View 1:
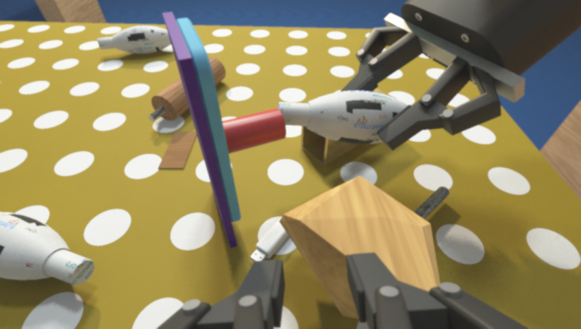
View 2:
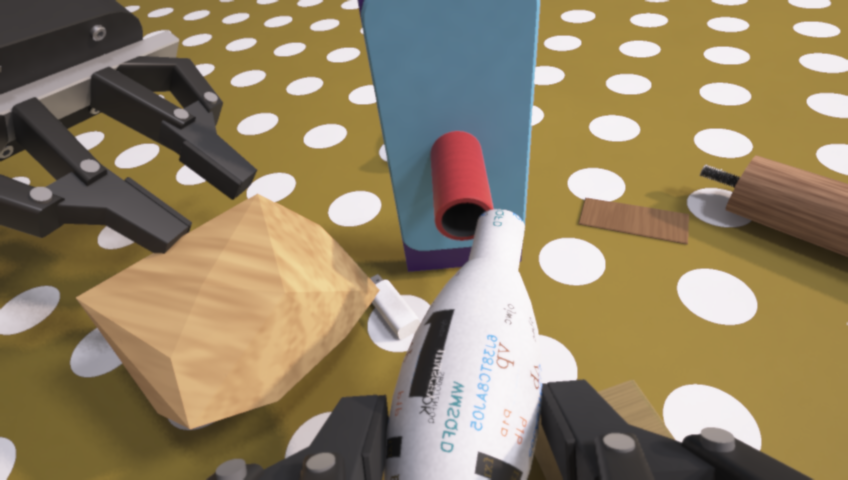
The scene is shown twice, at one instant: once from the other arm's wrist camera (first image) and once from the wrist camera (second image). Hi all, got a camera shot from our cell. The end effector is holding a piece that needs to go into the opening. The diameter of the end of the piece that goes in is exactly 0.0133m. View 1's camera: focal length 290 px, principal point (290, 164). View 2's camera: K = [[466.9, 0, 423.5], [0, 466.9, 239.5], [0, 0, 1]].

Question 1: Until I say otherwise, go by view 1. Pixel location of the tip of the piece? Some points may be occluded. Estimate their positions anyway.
(278, 113)
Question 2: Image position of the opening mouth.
(280, 123)
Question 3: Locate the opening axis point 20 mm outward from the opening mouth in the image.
(312, 115)
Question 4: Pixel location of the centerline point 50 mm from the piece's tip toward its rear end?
(358, 117)
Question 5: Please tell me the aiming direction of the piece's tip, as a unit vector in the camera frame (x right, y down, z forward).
[-0.98, -0.02, -0.18]
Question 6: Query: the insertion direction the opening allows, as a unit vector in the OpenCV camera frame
[-0.92, 0.28, -0.28]
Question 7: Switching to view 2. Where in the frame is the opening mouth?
(464, 220)
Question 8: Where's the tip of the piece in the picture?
(501, 224)
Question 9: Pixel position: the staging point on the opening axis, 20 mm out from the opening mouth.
(471, 271)
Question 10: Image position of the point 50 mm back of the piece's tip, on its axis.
(467, 393)
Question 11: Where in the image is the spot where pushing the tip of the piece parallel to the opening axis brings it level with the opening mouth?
(499, 218)
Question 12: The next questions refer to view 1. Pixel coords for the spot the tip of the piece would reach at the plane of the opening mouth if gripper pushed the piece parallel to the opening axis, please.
(274, 114)
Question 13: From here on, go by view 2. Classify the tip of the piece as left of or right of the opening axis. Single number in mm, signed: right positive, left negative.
10.1
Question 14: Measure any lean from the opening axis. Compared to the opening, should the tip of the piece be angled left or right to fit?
Left.
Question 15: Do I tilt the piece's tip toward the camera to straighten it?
No.
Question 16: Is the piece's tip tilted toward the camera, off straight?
Yes.
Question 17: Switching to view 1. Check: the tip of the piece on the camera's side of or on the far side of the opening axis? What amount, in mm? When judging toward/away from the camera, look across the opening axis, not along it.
Far side, 8.4 mm
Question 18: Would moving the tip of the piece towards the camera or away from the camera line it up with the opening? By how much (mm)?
Towards, 8.4 mm
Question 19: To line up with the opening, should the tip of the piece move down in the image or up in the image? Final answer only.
Down
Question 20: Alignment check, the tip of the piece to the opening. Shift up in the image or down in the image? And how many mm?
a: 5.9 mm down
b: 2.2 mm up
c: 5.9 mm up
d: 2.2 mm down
a
